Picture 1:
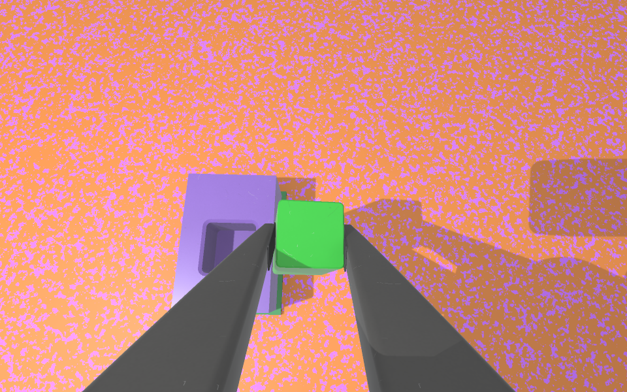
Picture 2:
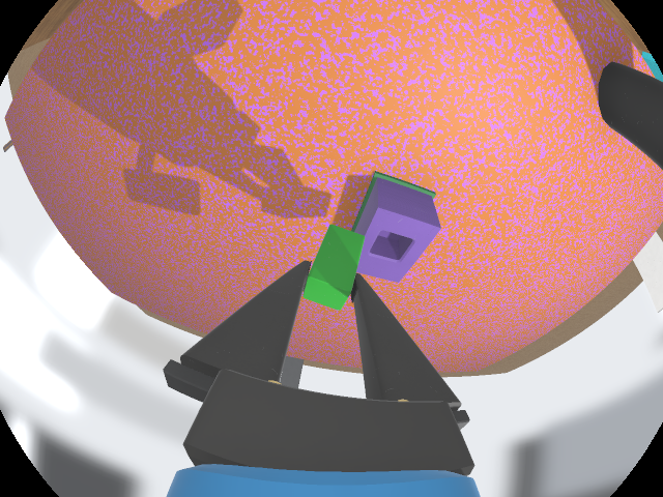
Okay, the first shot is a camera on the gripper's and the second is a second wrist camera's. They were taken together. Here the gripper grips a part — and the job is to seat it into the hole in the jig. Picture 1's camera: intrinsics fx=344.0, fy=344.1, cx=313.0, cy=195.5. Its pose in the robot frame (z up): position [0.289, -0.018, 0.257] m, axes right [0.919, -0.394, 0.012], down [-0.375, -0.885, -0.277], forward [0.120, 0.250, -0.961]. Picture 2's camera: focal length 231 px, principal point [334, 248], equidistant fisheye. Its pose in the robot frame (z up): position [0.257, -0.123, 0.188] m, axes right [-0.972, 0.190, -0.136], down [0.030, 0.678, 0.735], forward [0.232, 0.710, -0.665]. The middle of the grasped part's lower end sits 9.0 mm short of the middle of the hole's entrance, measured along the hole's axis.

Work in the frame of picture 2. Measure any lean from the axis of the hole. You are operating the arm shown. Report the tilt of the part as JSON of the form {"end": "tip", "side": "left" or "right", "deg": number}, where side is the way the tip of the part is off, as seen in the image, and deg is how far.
{"end": "tip", "side": "right", "deg": 7}
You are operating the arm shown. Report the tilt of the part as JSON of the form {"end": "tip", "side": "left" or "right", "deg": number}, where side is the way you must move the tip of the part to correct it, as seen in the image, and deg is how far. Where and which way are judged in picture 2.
{"end": "tip", "side": "left", "deg": 7}
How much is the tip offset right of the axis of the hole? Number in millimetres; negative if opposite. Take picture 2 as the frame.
-40.2
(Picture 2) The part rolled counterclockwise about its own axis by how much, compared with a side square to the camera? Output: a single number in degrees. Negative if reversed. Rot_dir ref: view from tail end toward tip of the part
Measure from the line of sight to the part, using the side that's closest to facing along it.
-1
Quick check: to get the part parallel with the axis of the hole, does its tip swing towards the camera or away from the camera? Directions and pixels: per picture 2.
Towards
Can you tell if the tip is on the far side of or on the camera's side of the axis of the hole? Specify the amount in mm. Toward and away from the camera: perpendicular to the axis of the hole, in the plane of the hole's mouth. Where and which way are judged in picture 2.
Camera's side, 13.7 mm
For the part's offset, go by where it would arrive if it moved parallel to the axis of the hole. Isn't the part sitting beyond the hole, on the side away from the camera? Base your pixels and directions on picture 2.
No
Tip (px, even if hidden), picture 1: [299, 248]
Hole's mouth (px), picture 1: [228, 247]
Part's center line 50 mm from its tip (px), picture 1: [310, 234]
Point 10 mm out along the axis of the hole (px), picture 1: [224, 244]
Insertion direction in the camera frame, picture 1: [-0.01, 0.28, 0.96]
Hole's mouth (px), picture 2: [390, 247]
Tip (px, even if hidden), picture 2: [343, 241]
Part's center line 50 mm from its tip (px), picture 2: [326, 292]
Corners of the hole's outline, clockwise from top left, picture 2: [381, 231], [414, 240], [399, 262], [368, 254]
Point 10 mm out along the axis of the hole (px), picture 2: [391, 256]
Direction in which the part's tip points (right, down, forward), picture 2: [0.26, -0.70, 0.67]
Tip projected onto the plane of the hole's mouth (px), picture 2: [344, 234]
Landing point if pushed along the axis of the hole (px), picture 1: [299, 250]
